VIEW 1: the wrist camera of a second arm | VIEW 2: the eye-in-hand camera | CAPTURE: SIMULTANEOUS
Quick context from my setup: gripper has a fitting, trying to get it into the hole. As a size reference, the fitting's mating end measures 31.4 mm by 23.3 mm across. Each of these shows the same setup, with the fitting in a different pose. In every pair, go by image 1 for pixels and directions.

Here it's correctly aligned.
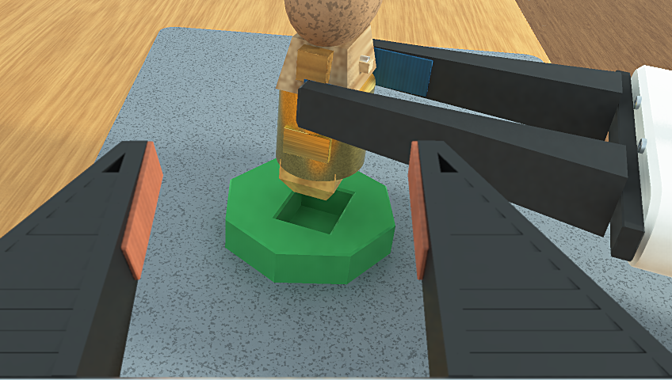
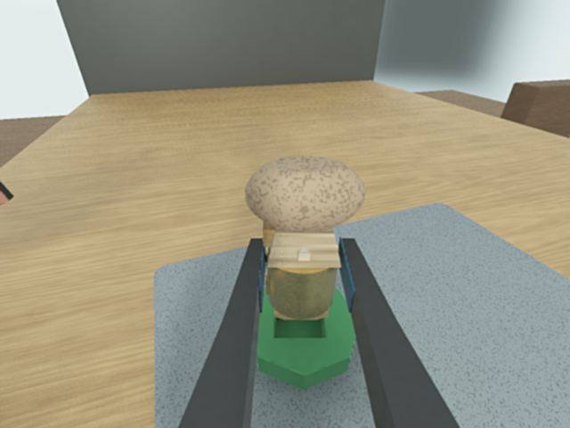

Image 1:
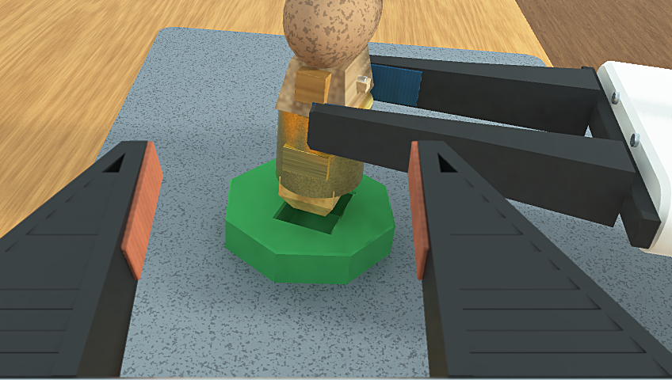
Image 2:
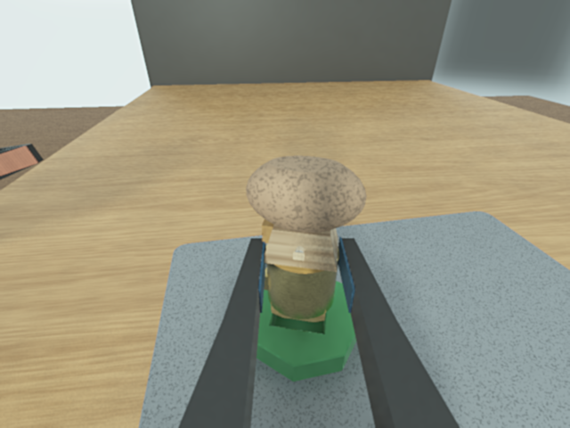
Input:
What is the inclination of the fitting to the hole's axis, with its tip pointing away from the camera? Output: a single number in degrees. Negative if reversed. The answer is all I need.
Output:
0
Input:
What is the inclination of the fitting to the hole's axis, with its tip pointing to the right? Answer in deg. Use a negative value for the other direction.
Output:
0
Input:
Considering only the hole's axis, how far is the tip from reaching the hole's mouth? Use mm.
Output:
2.3 mm

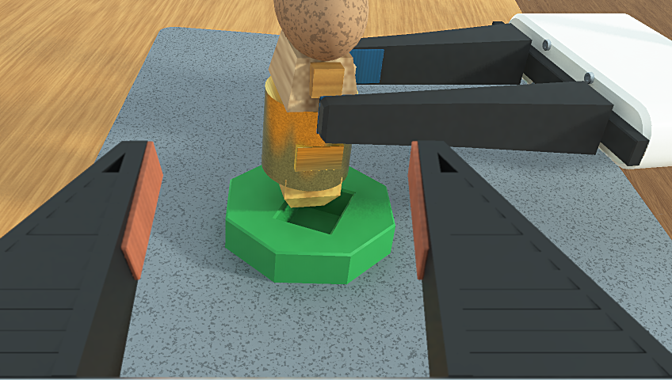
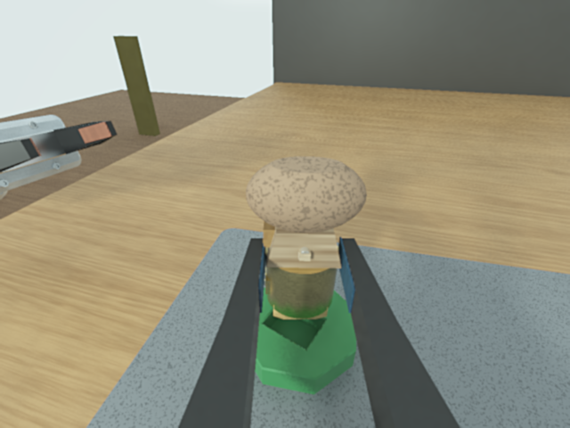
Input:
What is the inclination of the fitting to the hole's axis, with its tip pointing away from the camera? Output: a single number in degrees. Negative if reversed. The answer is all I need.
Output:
-1
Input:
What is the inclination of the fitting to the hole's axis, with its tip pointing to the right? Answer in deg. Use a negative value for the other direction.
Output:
0
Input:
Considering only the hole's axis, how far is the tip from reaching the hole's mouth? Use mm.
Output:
4.0 mm

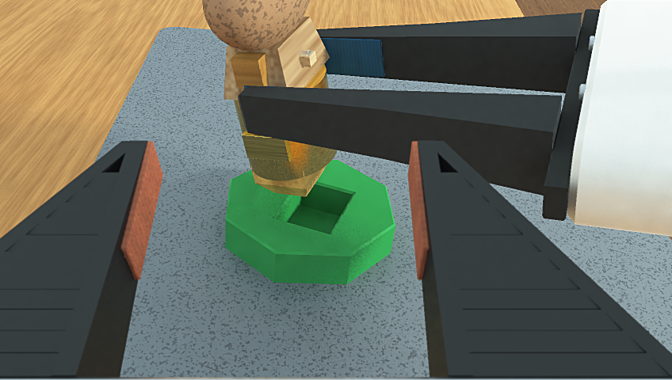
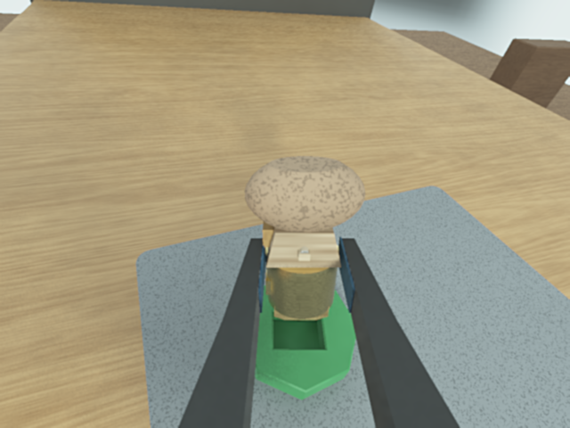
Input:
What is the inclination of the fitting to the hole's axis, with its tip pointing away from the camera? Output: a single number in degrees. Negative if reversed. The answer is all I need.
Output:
+2
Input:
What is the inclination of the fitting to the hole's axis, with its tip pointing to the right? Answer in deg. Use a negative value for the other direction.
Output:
+13
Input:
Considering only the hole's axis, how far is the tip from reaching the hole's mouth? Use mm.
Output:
9.4 mm

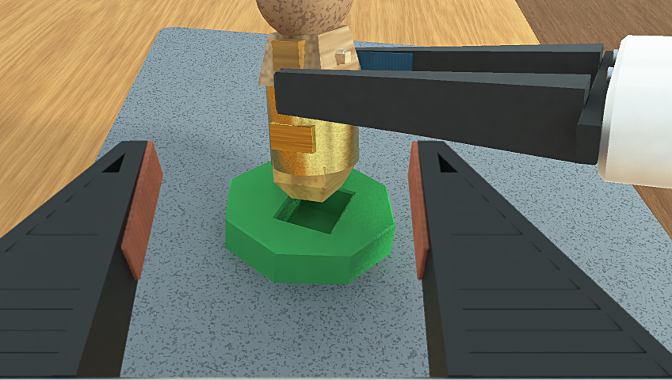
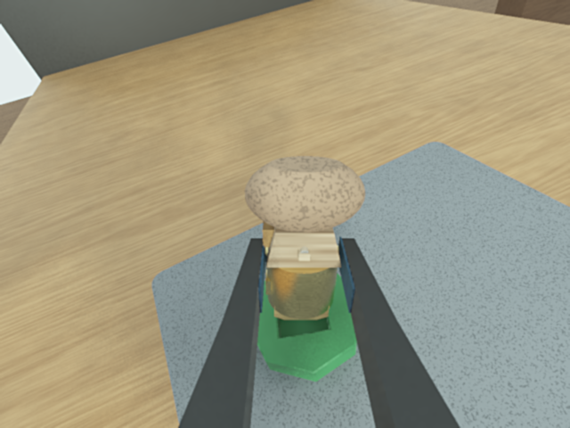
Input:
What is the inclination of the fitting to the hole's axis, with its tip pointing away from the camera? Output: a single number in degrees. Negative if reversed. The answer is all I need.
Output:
-13
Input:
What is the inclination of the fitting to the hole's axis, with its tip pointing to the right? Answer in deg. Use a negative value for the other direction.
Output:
+8
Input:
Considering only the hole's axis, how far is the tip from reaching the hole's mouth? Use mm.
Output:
6.6 mm
